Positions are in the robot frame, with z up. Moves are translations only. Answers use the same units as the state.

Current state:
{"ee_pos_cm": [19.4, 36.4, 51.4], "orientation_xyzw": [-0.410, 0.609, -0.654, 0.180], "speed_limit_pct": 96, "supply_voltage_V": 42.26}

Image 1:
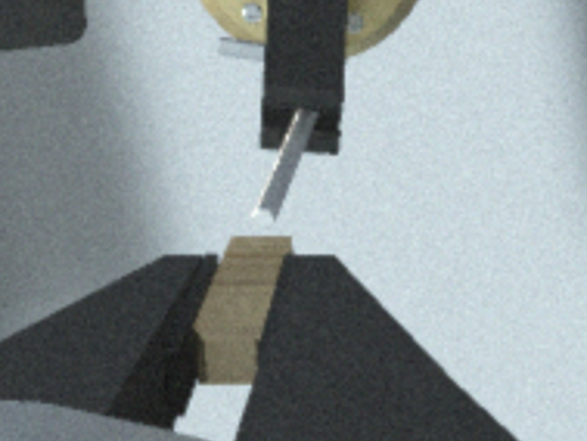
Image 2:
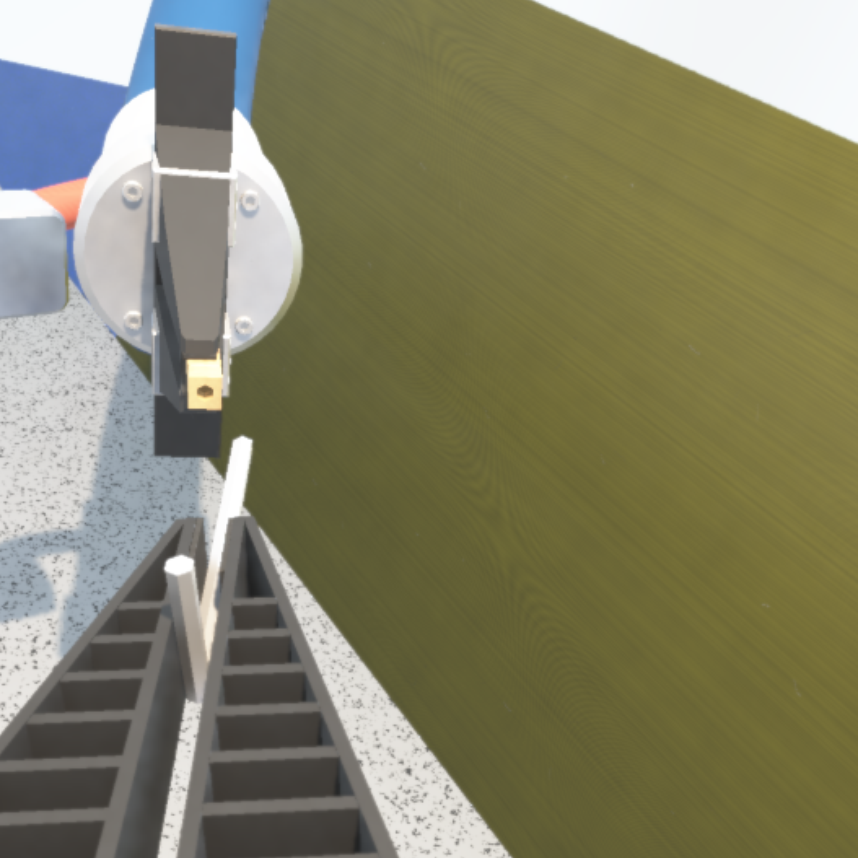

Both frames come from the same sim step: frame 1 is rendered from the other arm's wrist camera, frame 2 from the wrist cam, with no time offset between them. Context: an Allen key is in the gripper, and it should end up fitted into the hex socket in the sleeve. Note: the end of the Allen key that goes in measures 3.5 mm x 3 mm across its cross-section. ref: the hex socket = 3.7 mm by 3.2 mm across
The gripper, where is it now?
[19.4, 36.4, 51.4]
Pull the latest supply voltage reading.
42.26 V
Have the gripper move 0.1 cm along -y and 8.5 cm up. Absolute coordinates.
[19.4, 36.3, 59.9]
